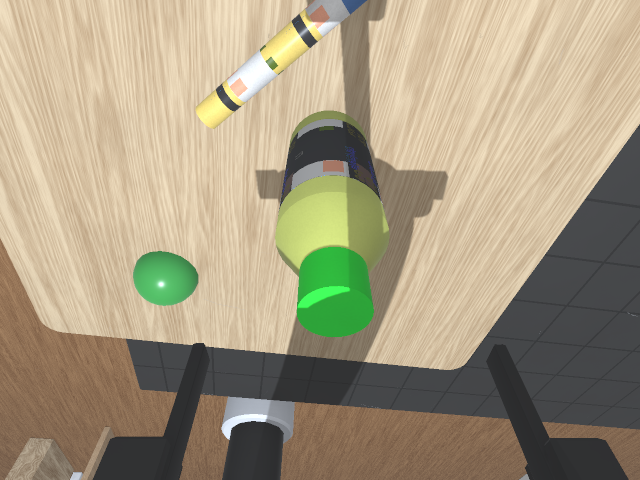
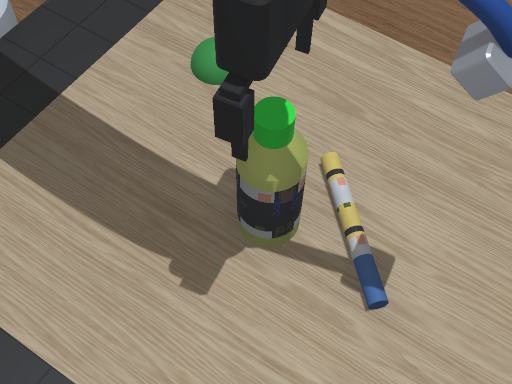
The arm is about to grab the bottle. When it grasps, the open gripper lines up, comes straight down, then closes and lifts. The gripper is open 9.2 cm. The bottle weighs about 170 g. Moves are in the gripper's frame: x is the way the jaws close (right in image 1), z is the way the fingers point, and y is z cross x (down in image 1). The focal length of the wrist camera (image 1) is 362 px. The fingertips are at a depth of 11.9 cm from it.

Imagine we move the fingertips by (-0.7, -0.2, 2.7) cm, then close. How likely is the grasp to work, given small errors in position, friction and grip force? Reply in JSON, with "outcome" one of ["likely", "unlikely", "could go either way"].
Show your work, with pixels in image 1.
Open fingertips: (204, 287) and (445, 288)
Their height above the table: 13.0 cm
Way in: clear.
The fingers overlap it by 1.1 cm from their tips.
Width at the pads: 2.7 cm
Once gripped, the pads press on it head-on.
Weight: about 170 g
Center of mass: (330, 196), 0.2 cm horizontally from the middle of where it's gripped
The pads can hold that.
Answer: {"outcome": "likely"}
